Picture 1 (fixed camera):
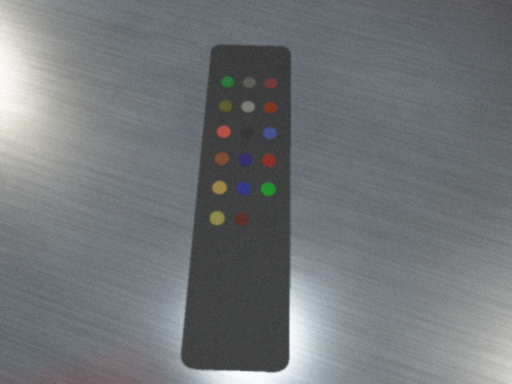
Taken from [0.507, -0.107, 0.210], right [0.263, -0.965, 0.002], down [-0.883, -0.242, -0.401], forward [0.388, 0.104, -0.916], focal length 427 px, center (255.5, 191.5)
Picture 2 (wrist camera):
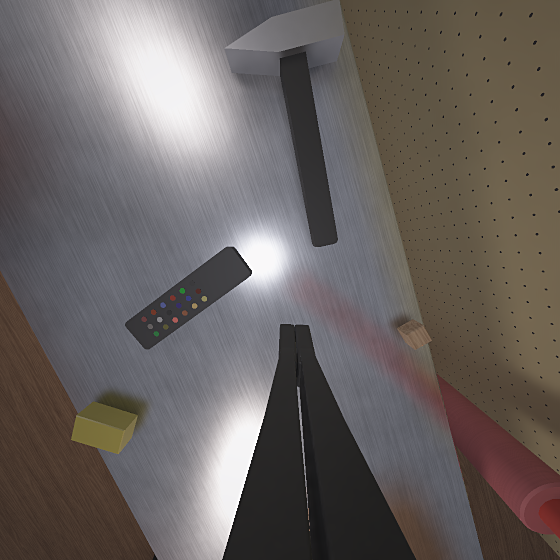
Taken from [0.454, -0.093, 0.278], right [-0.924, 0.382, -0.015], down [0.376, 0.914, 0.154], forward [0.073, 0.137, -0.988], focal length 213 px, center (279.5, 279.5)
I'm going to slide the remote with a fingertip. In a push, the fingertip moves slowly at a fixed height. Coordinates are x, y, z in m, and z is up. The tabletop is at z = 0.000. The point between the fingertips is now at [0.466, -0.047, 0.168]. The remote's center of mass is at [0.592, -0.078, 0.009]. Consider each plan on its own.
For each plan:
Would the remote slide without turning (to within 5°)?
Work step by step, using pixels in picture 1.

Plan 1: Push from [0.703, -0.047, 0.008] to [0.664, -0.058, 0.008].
Center of mass: [244, 188]
Path: [246, 21] to [245, 73]
The line of the push goes through the center of mass.
That leaves almost no lever to turn it.
Answer: Yes.

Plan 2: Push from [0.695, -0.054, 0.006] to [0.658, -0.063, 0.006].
Center of mass: [244, 188]
Path: [253, 34] to [251, 85]
Looking along the push, its line passes 0.001 m left of the center of mass.
That leaves almost no lever to turn it.
Answer: Yes.
